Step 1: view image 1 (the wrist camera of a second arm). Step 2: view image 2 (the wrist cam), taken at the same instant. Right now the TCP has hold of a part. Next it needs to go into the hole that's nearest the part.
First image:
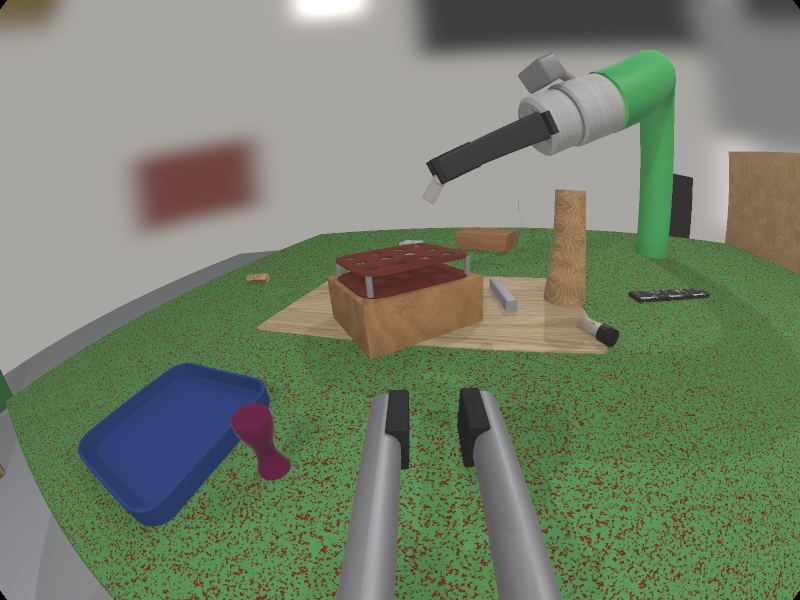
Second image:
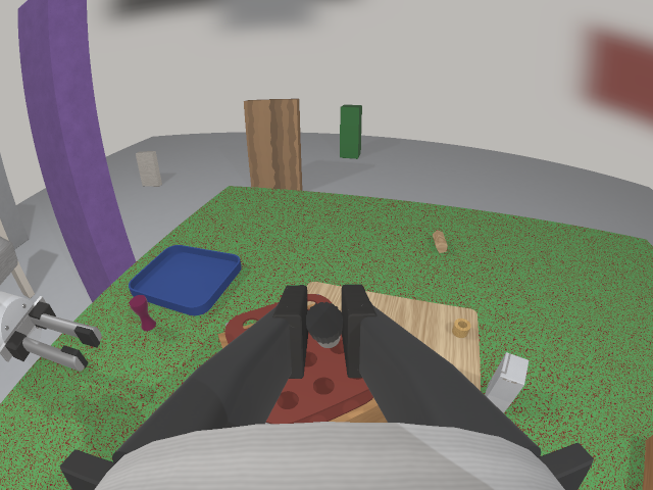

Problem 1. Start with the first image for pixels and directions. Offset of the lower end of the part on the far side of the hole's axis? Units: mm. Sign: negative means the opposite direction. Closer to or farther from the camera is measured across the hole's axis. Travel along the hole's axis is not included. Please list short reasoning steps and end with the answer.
The first image: tip at (427, 201), hole at (431, 249)
The second image: tip at (328, 336), hole at (323, 385)
Let g be the gap along the axis, d the offset away from the first image's camera, and s the offset to the right in the first image
s ≈ -0.9 mm
In the first image it looks 47.3 mm out along the axis: 0.98 g + 0.2 d = 47.3
In the second image it looks 3.1 mm across the axis (right is positive): 0.99 d - 0.13 s = 3.1
Solving: g = 47.7 mm, d = 3.0 mm
=> 3.0
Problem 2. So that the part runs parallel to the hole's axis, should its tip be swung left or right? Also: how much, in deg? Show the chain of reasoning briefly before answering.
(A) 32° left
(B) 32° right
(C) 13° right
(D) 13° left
Tip at (427, 201)
20 mm back along its center line: (437, 183)
If it were straight, that would be at (426, 180)
The difference has a component of 11.0 px right
At about 1.04 px/mm, that's 11.0 / 1.04 = 10.6 mm
Its back end leans asin(10.6 / 20) = 32° that way, so its tip points left
=> B
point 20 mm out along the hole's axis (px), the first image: (430, 229)
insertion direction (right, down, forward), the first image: [0.07, 0.93, 0.35]
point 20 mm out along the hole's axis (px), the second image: (323, 367)
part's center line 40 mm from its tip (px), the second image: (324, 320)
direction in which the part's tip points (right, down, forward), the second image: [0.05, 0.45, 0.89]
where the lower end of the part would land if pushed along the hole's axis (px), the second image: (328, 385)
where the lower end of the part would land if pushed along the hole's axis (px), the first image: (430, 248)
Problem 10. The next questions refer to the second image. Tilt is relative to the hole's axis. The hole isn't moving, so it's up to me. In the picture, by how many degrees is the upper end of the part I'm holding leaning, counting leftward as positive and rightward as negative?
3°
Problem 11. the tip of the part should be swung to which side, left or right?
left
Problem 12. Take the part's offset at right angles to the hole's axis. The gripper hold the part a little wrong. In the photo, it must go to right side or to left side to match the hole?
Left side
